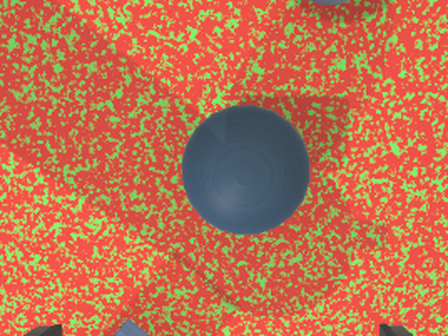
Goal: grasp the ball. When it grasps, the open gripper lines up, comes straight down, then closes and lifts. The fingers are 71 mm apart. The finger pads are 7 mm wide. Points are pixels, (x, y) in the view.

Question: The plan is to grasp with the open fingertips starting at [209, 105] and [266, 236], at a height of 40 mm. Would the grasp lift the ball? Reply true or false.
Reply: true
